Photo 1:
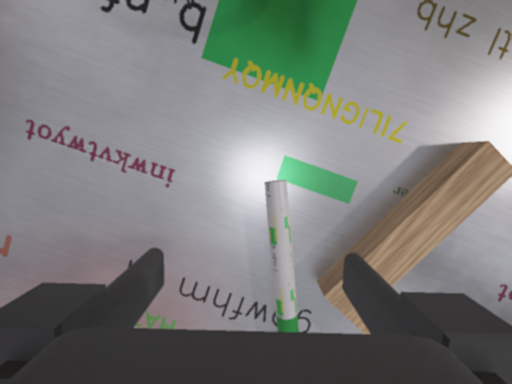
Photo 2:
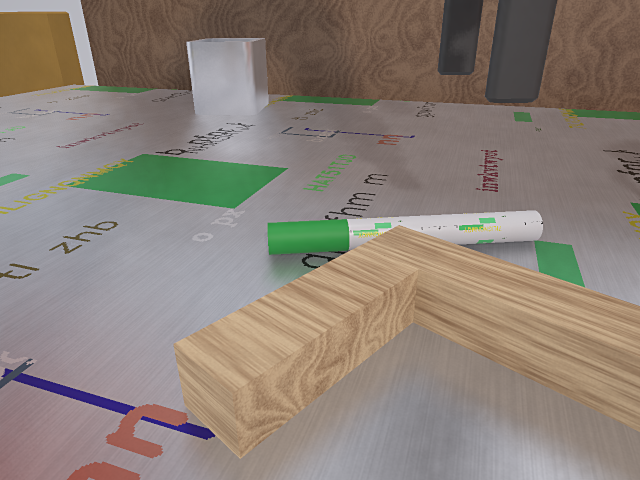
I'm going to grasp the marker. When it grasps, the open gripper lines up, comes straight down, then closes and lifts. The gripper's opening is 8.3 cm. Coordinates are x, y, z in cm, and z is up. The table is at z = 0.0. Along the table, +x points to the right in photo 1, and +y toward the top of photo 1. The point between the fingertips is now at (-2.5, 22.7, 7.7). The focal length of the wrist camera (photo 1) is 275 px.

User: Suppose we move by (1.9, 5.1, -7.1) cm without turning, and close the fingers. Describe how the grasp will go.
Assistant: The fingers miss it, and close on air.

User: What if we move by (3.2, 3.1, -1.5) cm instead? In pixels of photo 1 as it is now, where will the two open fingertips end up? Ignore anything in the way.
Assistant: (235, 196) and (398, 200)
